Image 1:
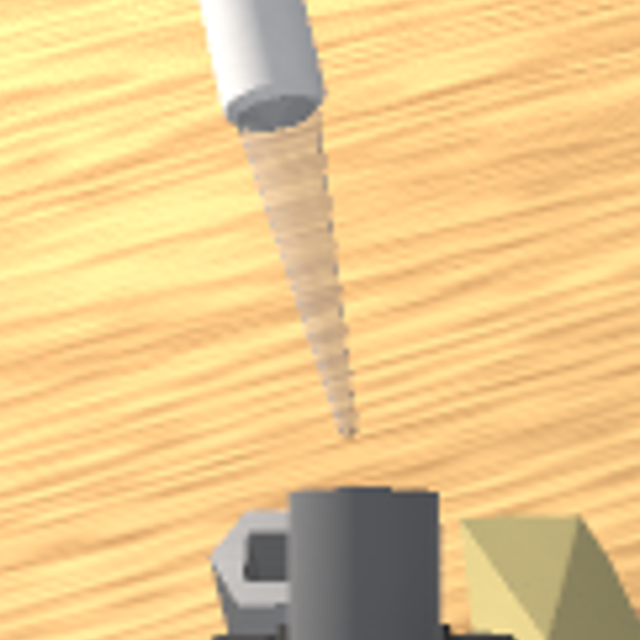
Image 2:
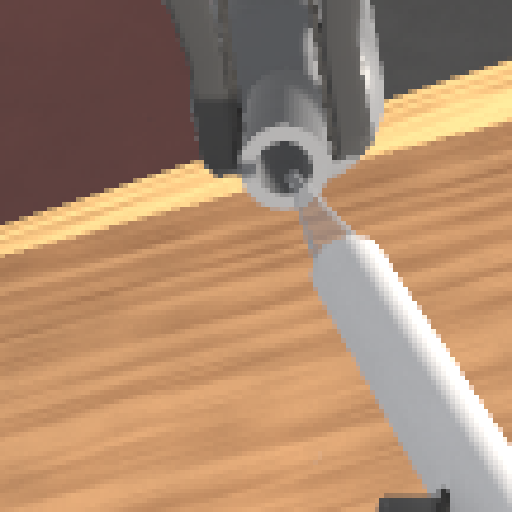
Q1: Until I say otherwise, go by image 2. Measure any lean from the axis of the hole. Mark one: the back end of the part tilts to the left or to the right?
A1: right
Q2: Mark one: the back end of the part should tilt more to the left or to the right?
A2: left
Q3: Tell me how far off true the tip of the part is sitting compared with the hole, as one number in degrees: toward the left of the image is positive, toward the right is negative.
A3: 13.4°
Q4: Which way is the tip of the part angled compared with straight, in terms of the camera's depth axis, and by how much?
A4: Toward the camera, 3.9°
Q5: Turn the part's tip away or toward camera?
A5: away
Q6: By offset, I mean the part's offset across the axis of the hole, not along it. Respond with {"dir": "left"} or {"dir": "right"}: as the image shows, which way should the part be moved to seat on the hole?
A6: {"dir": "left"}
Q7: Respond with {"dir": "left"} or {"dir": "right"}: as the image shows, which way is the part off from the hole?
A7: {"dir": "right"}
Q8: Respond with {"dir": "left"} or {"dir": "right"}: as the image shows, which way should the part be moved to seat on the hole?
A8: {"dir": "left"}
